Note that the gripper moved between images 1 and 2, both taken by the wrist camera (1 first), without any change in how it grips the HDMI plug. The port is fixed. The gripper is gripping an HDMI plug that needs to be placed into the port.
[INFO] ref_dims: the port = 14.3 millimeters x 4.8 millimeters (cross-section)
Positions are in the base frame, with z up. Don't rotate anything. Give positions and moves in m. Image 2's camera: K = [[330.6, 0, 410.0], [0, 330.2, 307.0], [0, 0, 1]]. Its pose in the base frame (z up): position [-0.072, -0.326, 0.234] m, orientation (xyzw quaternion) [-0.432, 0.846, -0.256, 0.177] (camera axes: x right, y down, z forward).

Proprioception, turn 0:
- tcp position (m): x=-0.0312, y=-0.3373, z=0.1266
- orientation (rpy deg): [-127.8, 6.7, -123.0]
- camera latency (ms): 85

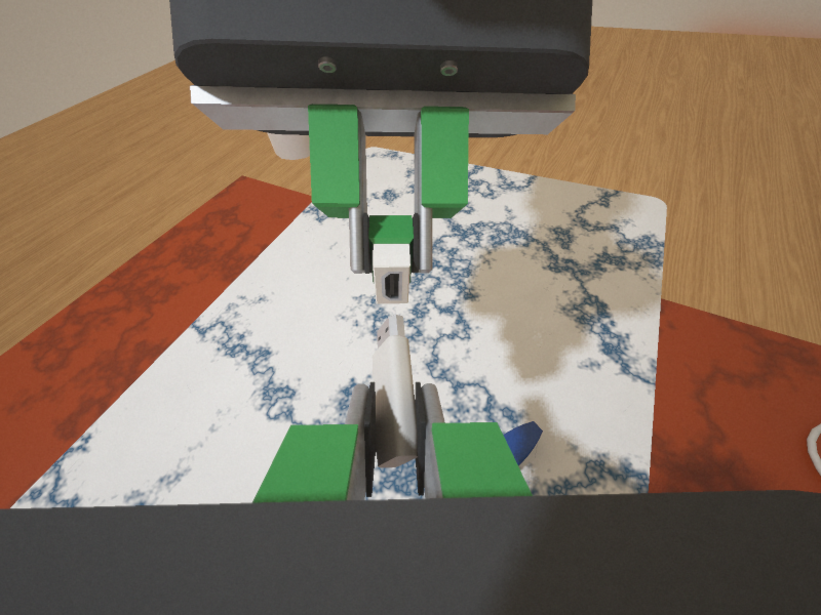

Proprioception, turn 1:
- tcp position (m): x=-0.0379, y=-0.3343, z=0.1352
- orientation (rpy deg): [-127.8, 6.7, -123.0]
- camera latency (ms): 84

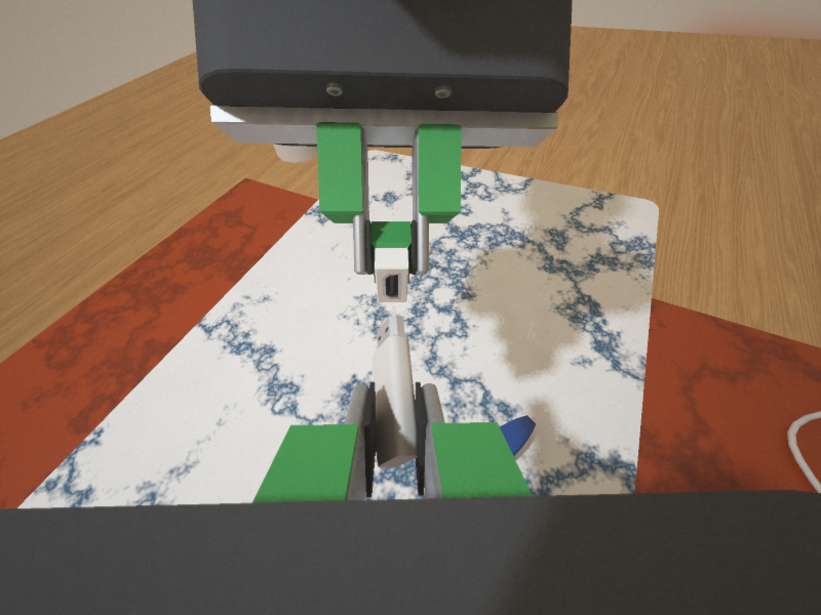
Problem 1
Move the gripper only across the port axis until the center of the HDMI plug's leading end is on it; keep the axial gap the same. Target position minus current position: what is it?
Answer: x=-0.0007, y=-0.0012, z=-0.0008

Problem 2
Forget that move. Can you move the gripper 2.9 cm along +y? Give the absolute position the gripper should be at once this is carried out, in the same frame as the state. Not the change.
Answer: x=-0.0379, y=-0.3053, z=0.1352
